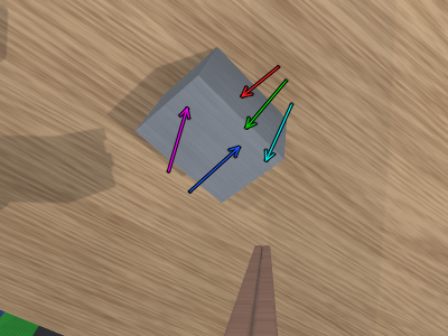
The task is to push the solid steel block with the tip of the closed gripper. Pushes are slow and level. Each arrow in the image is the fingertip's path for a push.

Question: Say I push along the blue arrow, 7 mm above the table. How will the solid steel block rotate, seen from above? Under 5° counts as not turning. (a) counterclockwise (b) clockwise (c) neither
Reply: a
